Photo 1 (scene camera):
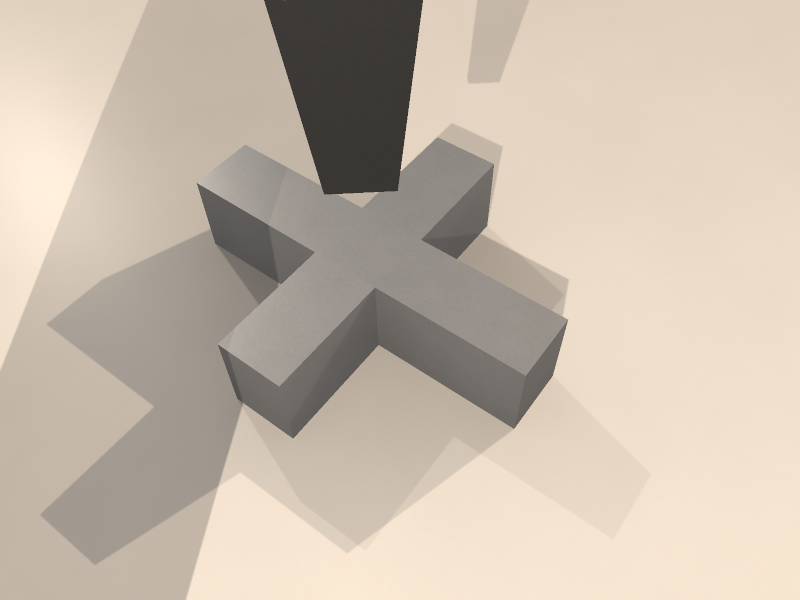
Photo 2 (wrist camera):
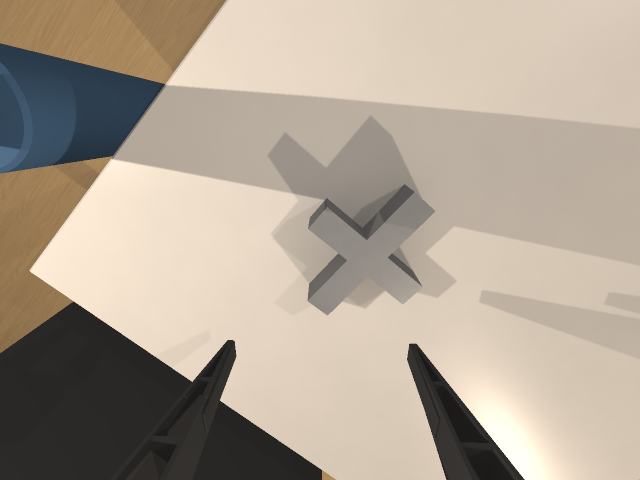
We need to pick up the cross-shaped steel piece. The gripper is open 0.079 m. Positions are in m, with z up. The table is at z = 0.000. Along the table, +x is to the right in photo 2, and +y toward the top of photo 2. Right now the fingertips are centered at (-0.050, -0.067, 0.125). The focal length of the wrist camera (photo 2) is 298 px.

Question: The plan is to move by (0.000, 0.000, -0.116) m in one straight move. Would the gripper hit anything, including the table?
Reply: Yes.

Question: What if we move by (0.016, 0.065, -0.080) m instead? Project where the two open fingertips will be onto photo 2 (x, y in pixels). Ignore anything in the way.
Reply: (285, 176) and (411, 178)

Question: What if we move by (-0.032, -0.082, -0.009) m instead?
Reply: (199, 448) and (333, 451)
